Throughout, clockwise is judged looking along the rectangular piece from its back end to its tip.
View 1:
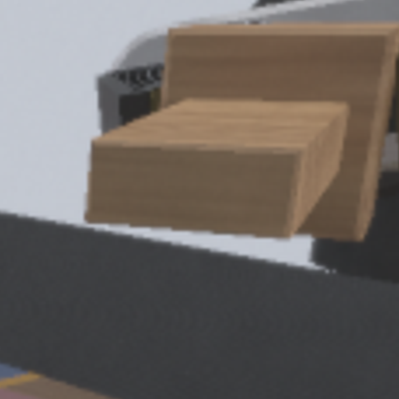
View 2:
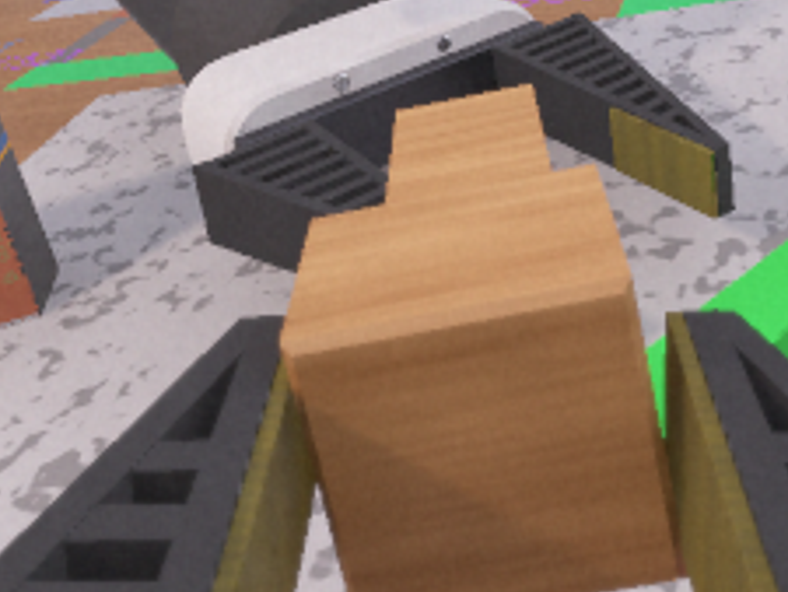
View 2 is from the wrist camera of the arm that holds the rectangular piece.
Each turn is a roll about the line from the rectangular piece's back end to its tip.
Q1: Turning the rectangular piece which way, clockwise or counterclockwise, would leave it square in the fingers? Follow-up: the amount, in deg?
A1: 10° clockwise

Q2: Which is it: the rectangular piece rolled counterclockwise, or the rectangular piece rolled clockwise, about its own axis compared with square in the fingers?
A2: counterclockwise
